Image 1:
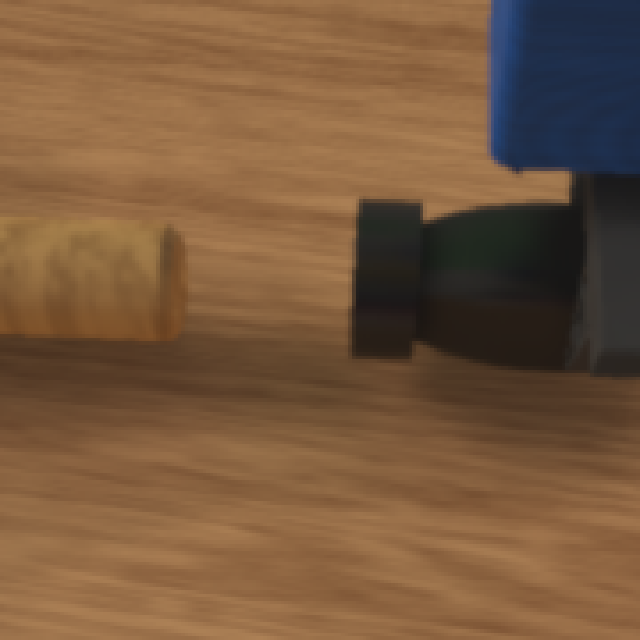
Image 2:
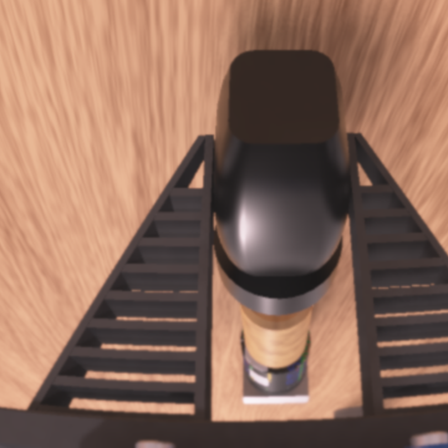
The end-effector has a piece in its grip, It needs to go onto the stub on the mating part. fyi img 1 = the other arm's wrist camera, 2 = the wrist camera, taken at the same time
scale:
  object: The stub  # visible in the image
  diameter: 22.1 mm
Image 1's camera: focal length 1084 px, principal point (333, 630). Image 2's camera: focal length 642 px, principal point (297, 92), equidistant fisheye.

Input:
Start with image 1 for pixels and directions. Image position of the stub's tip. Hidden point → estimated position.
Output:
(180, 284)

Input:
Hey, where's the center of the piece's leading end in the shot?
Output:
(355, 279)

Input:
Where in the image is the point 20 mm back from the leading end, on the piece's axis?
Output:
(459, 285)

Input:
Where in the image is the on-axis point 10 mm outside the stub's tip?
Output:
(230, 286)

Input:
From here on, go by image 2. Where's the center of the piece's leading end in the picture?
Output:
(277, 258)

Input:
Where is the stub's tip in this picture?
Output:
(276, 292)

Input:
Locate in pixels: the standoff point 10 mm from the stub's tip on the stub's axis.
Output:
(276, 280)

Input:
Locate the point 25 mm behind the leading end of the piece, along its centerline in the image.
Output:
(279, 211)

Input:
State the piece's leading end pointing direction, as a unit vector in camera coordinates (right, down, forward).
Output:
[-0.04, 0.61, 0.79]

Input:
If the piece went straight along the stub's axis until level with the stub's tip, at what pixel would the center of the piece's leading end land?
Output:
(276, 303)

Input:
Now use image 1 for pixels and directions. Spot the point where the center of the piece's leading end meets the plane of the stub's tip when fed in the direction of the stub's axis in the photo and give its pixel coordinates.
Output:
(177, 271)

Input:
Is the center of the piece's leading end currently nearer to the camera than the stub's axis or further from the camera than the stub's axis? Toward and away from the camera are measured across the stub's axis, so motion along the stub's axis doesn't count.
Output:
Nearer

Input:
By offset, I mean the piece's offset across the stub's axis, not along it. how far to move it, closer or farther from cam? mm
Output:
farther, 2.5 mm
